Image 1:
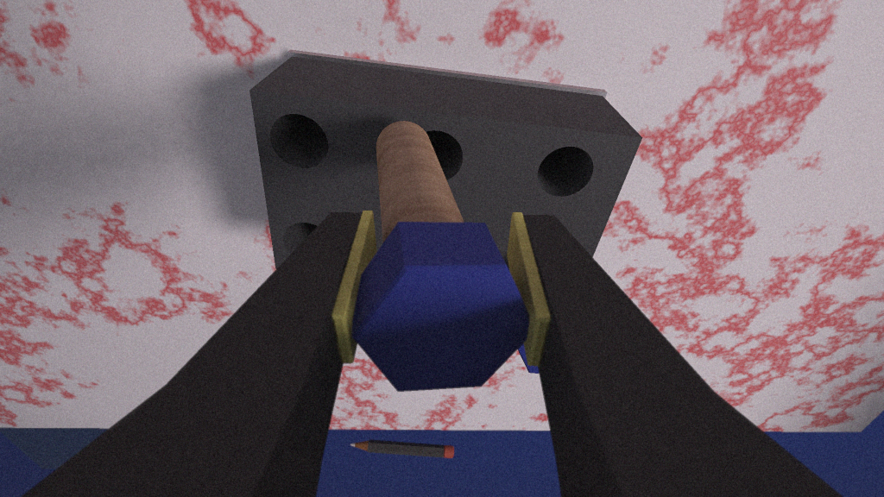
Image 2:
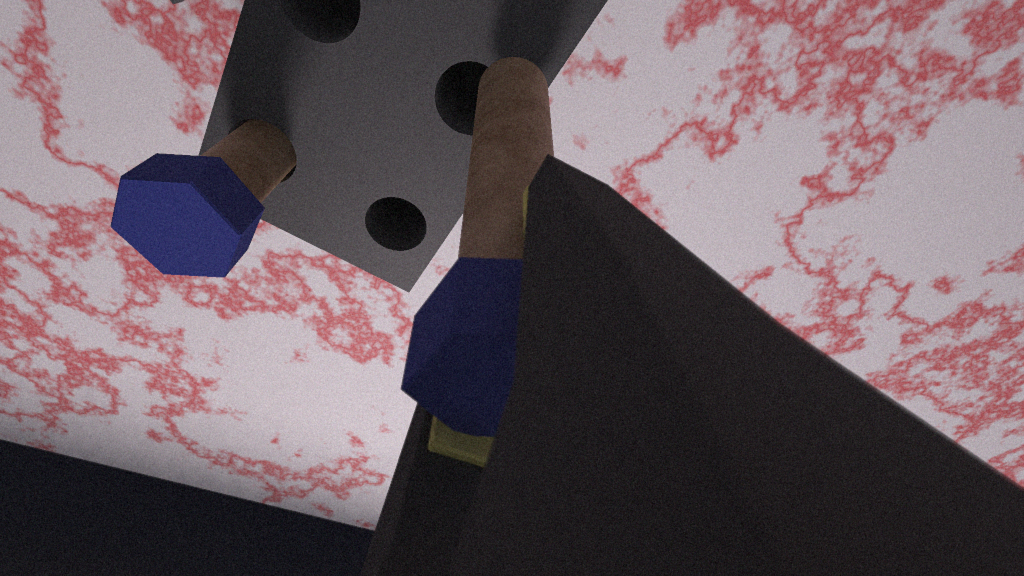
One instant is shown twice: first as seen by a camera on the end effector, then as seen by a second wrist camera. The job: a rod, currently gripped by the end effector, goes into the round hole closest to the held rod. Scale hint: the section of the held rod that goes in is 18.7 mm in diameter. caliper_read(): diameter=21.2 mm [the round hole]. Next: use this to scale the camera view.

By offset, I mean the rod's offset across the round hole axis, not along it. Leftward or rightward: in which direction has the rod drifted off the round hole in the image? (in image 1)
Leftward
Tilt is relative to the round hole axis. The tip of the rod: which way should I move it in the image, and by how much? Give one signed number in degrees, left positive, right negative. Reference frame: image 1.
-8.5°
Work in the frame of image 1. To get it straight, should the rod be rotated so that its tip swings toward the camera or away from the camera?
Toward the camera
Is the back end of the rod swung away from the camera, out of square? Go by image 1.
No
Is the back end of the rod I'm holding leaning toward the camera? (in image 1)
Yes.
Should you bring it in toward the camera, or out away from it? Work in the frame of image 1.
Out away from it
